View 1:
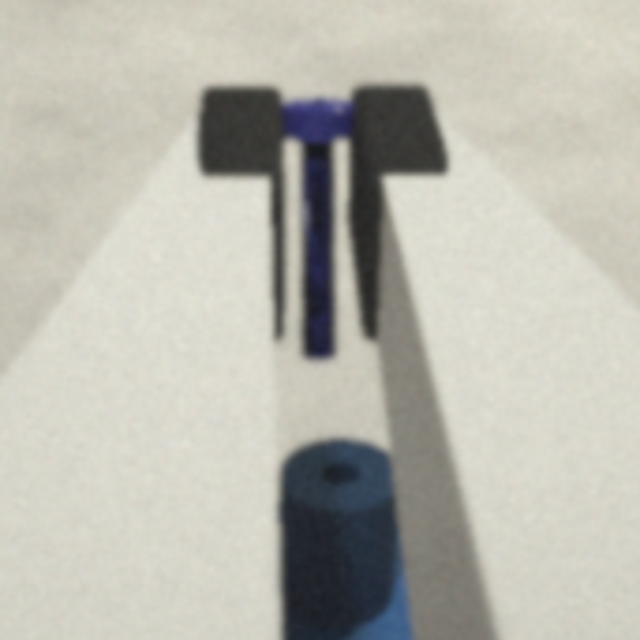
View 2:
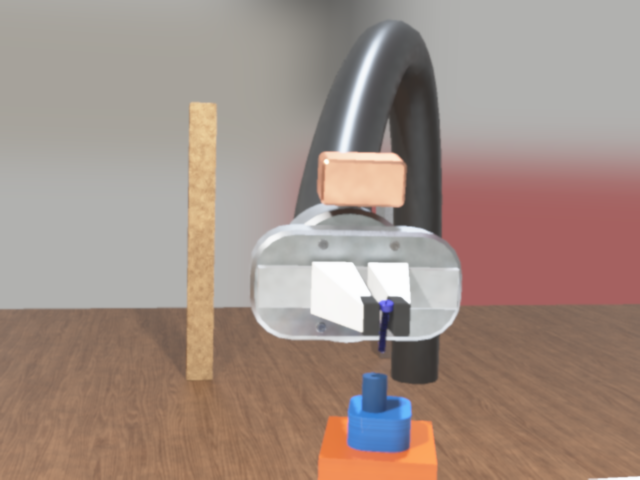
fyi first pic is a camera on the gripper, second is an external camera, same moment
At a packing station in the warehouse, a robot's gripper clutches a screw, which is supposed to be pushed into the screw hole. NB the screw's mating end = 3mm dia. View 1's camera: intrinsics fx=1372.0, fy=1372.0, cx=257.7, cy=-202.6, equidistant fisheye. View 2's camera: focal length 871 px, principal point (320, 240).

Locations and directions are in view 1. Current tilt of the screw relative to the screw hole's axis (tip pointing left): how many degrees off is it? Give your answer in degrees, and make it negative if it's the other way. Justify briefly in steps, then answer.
Tip at (318, 355)
20 mm back along its center line: (317, 111)
If it were straight, that would be at (323, 130)
The difference has a component of 7.1 px left
At about 13.25 px/mm, that's 7.1 / 13.25 = 0.5 mm
Its tail end leans asin(0.5 / 20) = 1° that way, so its tip points right
Answer: -1

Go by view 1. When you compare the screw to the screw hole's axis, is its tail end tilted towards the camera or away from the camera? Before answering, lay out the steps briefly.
If it were straight, the screw would be seen about 57° from end-on
It's seen about 71° from end-on
Its tail end leans 71 - 57 = 14° away from the camera, so its tip points towards the camera
Answer: away

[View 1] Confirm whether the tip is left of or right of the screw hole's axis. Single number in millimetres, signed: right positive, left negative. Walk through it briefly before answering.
Tip at (318, 355), screw hole at (340, 473)
Gap along the axis ≈ 10.6 mm
Pushed straight in, it lands at (316, 459)
Its miss has a component of 24.8 px left
Scale that way ≈ 12.19 px/mm
Offset = 24.8 / 12.19 = 2.0 mm
Answer: -2.0

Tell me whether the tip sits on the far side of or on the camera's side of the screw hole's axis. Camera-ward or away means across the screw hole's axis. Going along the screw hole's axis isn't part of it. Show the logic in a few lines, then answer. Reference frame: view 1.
View 1: tip at (318, 355), screw hole at (340, 473)
View 2: tip at (381, 350), screw hole at (375, 375)
Let g be the gap along the axis, d the offset away from view 1's camera, and s the offset to the right in view 1
s ≈ -2.0 mm
In view 1 it looks 9.5 mm out along the axis: 0.79 g + 0.62 d + 0.01 s = 9.5
In view 2 it looks 9.8 mm out along the axis: 0.97 g - 0.25 d - 0.03 s = 9.8
Solving: g = 10.5 mm, d = 1.9 mm
Answer: far side
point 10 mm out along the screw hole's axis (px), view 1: (344, 375)
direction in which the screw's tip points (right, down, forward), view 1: [0.01, 1.00, -0.07]
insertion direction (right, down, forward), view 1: [0.00, 0.98, 0.17]
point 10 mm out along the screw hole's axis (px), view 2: (375, 351)
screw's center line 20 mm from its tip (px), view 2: (386, 304)
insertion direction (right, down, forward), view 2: [-0.03, 0.99, 0.10]
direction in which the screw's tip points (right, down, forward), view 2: [-0.06, 0.94, 0.34]
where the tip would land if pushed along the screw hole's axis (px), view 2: (380, 377)

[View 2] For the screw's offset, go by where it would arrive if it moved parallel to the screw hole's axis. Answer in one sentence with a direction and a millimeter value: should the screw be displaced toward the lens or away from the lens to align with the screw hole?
It should be displaced 1.7 mm away from the lens.
